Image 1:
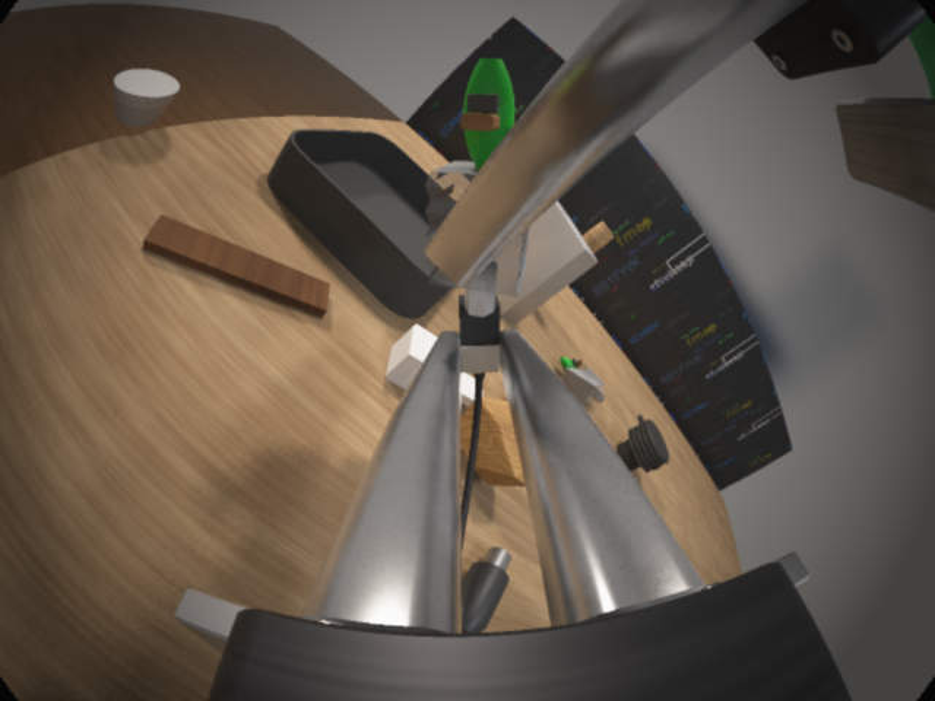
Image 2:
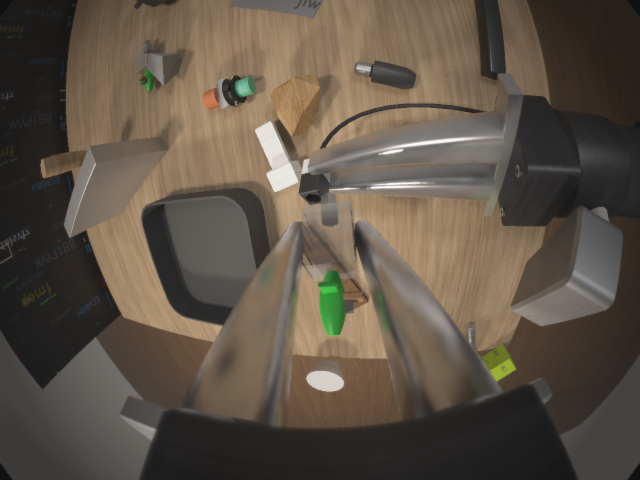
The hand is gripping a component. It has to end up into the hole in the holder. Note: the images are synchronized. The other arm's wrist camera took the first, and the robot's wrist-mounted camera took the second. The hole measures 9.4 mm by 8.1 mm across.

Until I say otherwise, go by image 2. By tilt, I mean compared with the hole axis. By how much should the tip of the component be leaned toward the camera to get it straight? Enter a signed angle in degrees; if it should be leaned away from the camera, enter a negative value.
6°
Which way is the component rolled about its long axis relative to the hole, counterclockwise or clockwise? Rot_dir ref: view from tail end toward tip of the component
Clockwise
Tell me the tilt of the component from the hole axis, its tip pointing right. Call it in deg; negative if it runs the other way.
-6
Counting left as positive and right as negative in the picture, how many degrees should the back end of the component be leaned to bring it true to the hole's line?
6°
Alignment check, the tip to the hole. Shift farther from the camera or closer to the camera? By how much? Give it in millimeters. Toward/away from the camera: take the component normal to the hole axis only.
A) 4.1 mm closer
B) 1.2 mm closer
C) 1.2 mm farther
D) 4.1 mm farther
D
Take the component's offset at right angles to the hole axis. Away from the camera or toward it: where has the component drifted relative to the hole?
Toward it
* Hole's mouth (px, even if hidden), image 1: (478, 300)
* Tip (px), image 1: (479, 309)
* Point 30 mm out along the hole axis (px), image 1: (477, 206)
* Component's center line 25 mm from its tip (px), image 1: (483, 229)
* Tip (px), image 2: (329, 197)
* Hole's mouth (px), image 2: (313, 198)
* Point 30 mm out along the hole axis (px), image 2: (307, 250)
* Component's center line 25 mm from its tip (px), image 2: (330, 239)
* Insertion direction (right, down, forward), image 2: [0.09, -0.93, 0.36]
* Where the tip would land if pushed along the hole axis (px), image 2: (329, 196)
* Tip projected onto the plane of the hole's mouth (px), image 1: (479, 312)
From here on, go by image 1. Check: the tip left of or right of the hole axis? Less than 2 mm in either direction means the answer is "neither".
neither
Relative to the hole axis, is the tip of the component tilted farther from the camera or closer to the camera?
Farther
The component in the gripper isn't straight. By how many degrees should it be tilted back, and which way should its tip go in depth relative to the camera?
8°, tip toward the camera
